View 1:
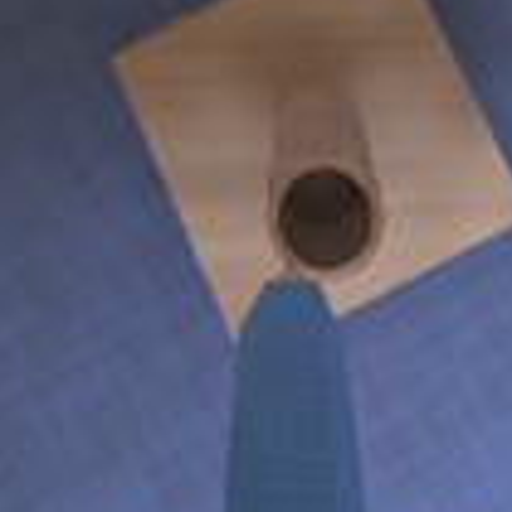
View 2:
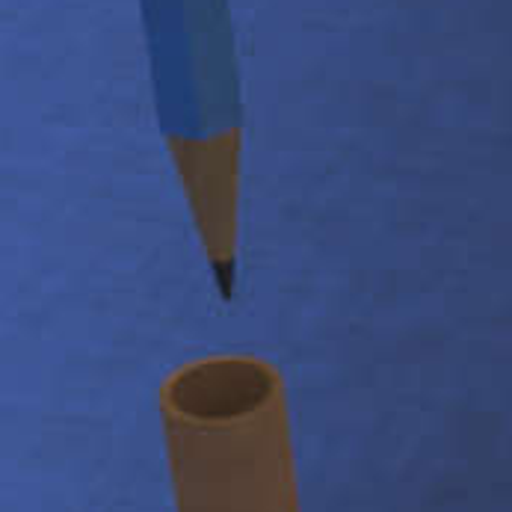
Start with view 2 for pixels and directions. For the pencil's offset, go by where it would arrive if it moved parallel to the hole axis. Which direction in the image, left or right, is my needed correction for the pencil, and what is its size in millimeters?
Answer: Left, 2.3 mm
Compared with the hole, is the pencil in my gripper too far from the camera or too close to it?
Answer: It's too far from the camera.
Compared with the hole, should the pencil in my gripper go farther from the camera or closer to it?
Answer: It should go closer to the camera.
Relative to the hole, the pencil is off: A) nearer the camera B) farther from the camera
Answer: B
